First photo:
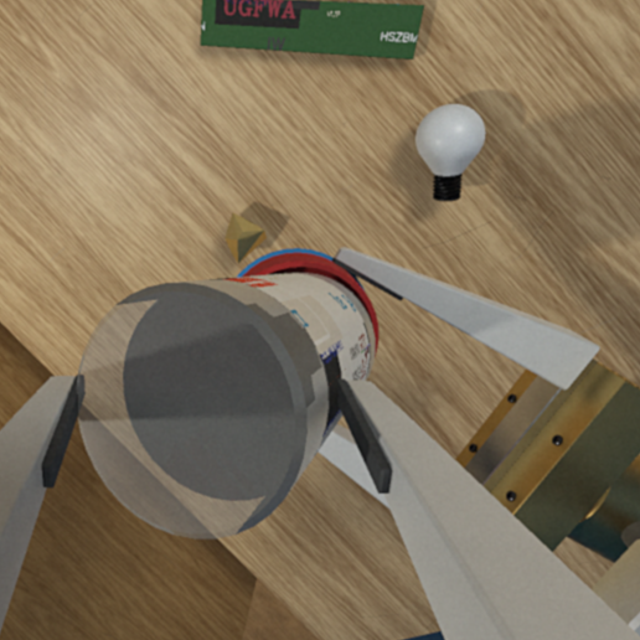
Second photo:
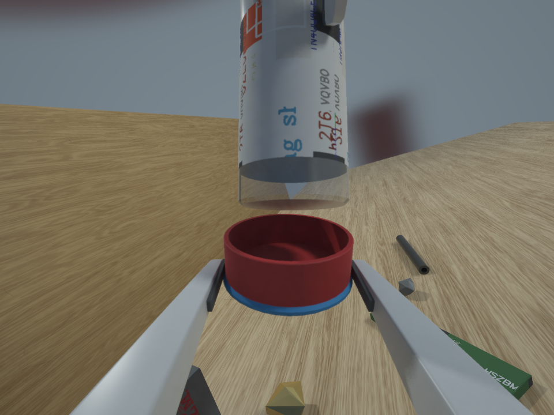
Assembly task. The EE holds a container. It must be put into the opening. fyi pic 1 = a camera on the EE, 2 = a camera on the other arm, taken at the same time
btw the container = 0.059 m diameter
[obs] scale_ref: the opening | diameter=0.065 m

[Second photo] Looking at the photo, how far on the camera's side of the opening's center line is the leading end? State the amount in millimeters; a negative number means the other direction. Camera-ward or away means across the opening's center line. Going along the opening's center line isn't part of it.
-1.6

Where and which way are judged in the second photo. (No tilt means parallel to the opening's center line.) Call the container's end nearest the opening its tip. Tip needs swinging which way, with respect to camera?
Away from the camera.

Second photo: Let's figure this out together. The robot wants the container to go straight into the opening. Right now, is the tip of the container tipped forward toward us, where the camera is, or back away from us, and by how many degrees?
Forward toward us, 22.2 degrees.

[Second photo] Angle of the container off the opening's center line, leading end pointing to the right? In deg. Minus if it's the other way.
1.9

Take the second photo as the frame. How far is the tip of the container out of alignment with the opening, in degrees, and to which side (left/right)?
1.9 degrees, right

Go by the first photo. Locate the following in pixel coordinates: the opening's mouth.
(299, 336)

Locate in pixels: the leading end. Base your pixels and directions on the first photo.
(303, 341)

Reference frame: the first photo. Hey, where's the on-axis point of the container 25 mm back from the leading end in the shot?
(288, 350)

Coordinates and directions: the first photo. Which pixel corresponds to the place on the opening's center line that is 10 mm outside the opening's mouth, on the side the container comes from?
(302, 343)

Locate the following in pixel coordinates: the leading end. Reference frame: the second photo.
(293, 205)

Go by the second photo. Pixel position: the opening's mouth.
(288, 232)

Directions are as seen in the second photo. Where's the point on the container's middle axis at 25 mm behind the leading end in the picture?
(292, 160)

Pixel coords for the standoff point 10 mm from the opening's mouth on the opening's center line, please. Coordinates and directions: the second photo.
(288, 215)

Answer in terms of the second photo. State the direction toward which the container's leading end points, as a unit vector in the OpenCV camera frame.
[0.00, 1.00, -0.10]

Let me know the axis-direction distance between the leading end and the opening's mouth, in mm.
15.2

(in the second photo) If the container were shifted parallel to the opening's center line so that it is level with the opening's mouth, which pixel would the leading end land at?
(292, 231)

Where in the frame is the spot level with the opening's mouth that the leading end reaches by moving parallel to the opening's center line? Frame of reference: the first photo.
(299, 330)

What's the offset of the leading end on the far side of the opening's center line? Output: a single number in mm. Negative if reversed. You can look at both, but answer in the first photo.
-2.8

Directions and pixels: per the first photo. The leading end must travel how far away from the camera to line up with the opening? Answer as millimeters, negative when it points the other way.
2.8

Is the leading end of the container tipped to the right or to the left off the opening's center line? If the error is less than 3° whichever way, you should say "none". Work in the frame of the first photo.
right

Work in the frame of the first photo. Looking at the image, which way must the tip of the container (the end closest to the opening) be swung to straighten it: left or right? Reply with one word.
left
